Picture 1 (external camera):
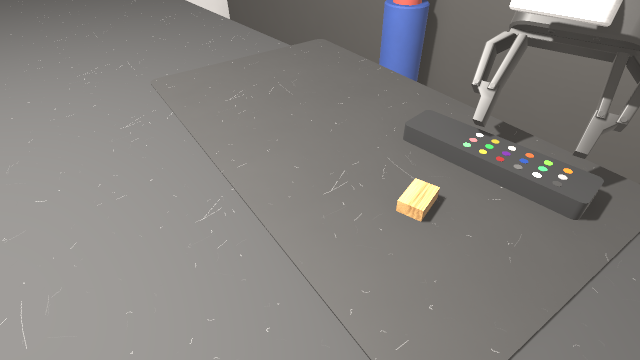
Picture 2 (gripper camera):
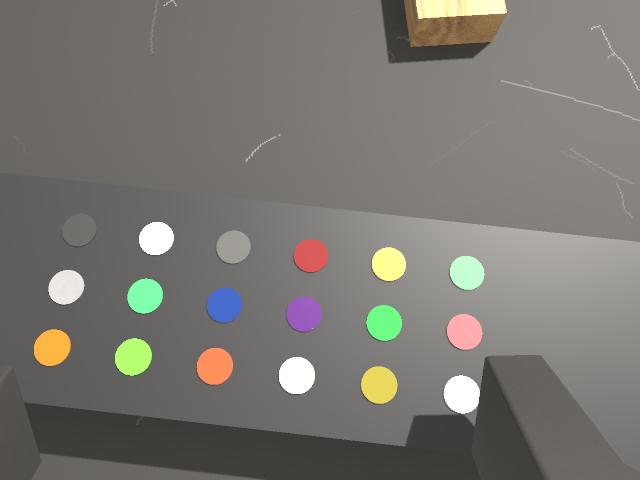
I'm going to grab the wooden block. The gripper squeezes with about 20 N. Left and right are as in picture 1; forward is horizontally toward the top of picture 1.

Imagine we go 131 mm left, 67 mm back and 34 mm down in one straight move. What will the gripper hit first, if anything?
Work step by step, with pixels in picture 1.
Path of the gripper's tip: [526, 138] to [388, 218]
Height above the table: 29 mm to -5 mm
After 18 mm, a finger hits the remote at [469, 135].
Answer: The remote
